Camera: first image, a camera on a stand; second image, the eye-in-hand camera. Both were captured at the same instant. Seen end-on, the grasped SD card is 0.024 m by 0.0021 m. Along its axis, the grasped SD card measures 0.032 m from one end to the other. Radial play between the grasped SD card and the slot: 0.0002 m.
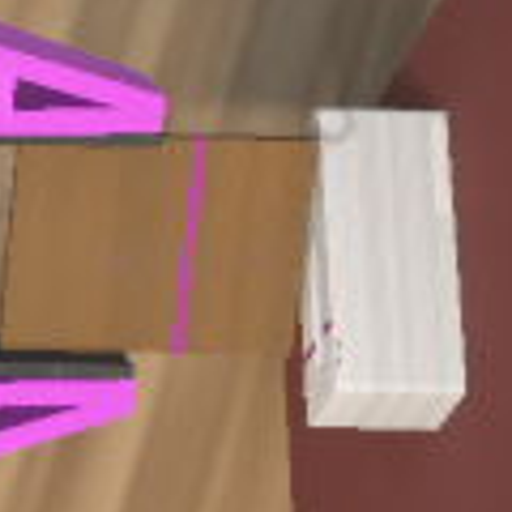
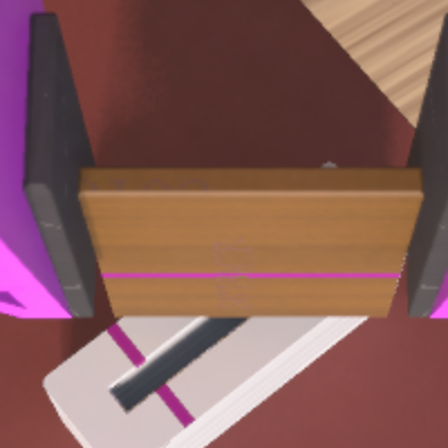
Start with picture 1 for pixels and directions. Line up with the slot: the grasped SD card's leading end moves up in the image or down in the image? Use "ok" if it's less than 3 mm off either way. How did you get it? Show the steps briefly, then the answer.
Leading end at (302, 247), slot at (313, 267)
Gap along the axis ≈ 1.3 mm
Pushed straight in, it lands at (314, 247)
Its miss has a component of 19.9 px up in the image
Scale that way ≈ 9.25 px/mm
Offset = 19.9 / 9.25 = 2.2 mm
So: ok

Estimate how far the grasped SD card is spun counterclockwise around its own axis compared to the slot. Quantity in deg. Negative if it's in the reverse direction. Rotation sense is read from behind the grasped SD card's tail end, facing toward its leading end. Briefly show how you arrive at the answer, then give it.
Across its leading end, its midline runs from (289, 353) to (316, 138)
Matched to the slot, that would run from (308, 349) to (296, 146)
So it's rolled about 39° clockwise
So: -39
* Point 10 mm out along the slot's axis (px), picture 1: (221, 265)
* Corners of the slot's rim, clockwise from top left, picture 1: (310, 159), (322, 366), (316, 376), (303, 169)
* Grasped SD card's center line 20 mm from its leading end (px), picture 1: (118, 242)
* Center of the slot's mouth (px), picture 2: (227, 315)
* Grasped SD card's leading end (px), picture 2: (250, 306)
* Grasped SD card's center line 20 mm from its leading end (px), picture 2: (250, 234)
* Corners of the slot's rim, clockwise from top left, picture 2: (109, 388), (324, 223), (342, 244), (127, 411)
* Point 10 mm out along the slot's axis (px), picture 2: (225, 283)
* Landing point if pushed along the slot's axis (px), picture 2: (250, 310)
